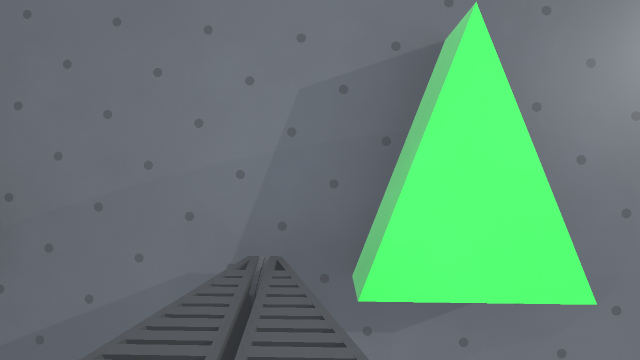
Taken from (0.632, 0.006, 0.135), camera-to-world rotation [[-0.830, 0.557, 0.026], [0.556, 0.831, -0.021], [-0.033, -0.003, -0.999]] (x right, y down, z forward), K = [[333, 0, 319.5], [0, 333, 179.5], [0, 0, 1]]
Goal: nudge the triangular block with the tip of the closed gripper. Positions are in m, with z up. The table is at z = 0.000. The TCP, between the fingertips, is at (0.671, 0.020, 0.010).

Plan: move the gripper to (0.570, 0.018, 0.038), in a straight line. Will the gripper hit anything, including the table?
Yes

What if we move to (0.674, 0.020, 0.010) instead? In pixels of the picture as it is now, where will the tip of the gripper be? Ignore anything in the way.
(259, 274)

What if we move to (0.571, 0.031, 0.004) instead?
(498, 147)

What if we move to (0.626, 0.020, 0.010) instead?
(367, 202)
